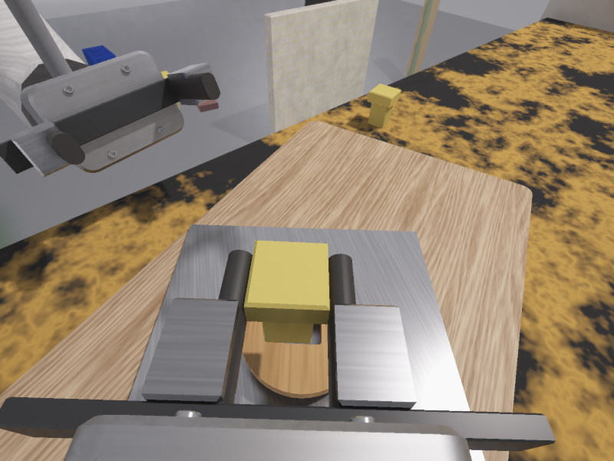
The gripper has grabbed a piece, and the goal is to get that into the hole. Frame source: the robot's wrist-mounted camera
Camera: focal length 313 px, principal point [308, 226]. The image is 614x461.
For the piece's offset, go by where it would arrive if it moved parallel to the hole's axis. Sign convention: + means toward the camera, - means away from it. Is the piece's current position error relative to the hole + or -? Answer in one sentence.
The error is +.
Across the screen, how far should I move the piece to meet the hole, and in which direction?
6.3 mm to the right
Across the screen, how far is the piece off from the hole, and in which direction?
6.3 mm to the left
